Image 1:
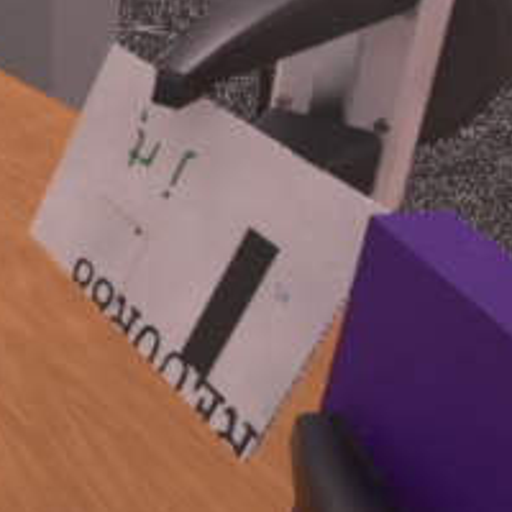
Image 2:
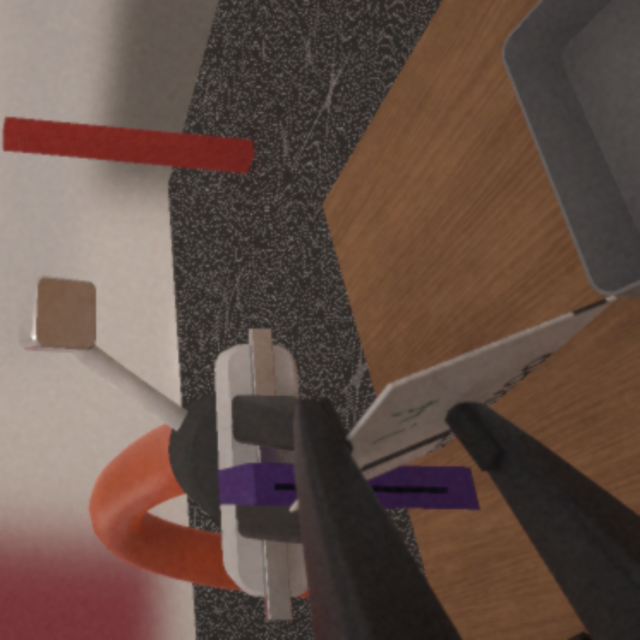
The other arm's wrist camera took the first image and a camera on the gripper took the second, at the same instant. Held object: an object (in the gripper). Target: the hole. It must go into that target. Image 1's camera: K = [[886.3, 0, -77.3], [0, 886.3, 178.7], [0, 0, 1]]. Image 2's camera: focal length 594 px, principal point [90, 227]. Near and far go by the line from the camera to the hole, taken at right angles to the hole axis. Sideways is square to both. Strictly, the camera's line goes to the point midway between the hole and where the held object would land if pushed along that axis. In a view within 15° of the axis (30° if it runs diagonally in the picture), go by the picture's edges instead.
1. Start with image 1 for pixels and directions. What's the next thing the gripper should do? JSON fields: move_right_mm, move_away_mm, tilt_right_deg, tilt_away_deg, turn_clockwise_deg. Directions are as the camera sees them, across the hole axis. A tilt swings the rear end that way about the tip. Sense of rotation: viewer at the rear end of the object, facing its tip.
{"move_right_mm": 1.0, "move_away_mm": 2.9, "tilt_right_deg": 9, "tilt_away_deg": 12, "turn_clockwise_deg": 21}
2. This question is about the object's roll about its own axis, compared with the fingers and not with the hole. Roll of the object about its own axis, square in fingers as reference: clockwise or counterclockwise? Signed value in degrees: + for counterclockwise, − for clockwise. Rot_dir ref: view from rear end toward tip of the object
20
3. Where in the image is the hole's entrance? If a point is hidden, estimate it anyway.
[359, 387]
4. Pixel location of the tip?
[316, 347]
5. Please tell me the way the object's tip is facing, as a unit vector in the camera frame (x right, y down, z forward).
[0.38, 0.46, -0.80]
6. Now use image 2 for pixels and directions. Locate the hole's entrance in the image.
[361, 488]
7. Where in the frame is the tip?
[367, 478]
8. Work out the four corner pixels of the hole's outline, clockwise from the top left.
[275, 483], [445, 486], [447, 493], [276, 490]
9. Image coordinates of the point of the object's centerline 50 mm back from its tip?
[433, 412]
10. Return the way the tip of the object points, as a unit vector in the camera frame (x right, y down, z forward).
[0.04, 0.64, 0.77]
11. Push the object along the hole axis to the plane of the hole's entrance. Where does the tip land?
[354, 479]
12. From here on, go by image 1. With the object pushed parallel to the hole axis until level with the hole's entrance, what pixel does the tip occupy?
[346, 382]
